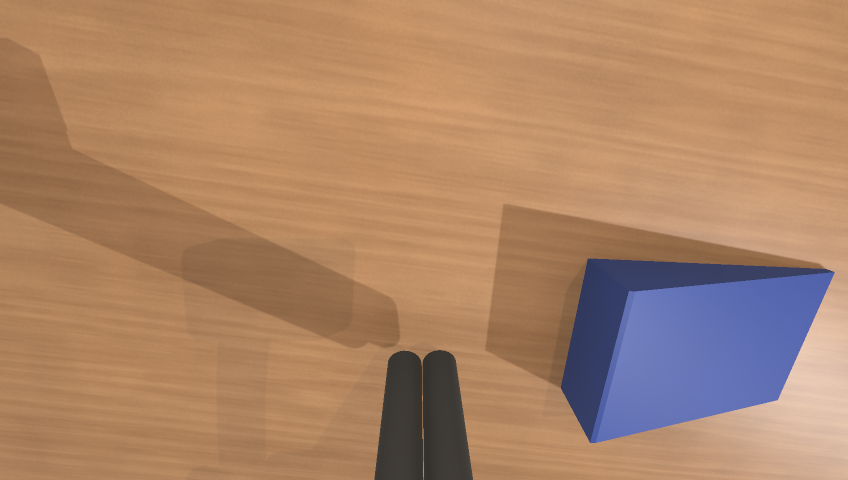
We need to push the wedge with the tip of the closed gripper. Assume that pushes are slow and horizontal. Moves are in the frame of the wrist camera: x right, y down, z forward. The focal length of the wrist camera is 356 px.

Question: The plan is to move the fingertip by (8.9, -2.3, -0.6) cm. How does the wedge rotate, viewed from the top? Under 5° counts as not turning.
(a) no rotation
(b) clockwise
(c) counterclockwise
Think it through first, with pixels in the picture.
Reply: The push goes from (422, 374) to (686, 312).
In the picture, it goes mostly right.
The center of mass is at (672, 344). Projected to the push's height, it's at (684, 355).
The push's line passes above the center of mass.
Pushing right, above the center of mass, turns it clockwise.
Answer: b

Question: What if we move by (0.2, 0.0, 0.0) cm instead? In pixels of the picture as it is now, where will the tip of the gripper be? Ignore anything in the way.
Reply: (427, 374)
